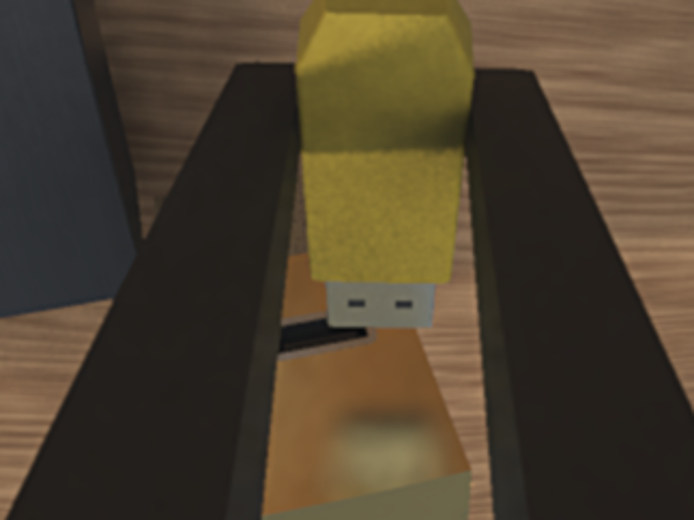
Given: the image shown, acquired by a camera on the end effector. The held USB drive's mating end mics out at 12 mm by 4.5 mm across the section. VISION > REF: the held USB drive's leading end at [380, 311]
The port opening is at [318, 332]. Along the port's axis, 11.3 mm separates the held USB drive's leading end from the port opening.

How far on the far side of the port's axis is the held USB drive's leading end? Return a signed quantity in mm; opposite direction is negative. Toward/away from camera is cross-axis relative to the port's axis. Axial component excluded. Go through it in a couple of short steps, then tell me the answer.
Tip at [380, 311], port at [318, 332]
Gap along the axis ≈ 11.3 mm
Pushed straight in, it lands at [382, 371]
Its miss has a component of 41.5 px nearer to the camera
Scale that way ≈ 6.0 px/mm
Offset = 41.5 / 6.0 = 6.9 mm
=> -6.9
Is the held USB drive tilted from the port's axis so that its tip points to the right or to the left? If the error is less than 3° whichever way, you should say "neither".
neither
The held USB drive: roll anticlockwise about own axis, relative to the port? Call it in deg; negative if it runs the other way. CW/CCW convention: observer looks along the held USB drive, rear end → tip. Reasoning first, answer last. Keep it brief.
Across its tip, its midline runs from [328, 310] to [431, 312]
Matched to the port, that would run from [330, 322] to [429, 300]
So it's rolled about 16° clockwise
=> -16
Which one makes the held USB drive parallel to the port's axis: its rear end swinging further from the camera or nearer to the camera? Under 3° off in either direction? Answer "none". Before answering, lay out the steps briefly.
If it were straight, the held USB drive would be seen about 42° from end-on
It's seen about 30° from end-on
Its rear end leans 42 - 30 = 12° nearer to the camera, so its tip points further from the camera
=> Further
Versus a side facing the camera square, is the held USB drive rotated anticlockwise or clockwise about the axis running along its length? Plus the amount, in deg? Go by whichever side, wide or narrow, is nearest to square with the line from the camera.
0°
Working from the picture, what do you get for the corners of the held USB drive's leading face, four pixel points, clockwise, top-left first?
[329, 294], [431, 296], [431, 329], [328, 326]
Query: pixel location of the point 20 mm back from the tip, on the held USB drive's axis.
[381, 215]
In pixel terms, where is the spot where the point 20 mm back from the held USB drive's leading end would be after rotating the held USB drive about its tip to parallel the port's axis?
[376, 186]
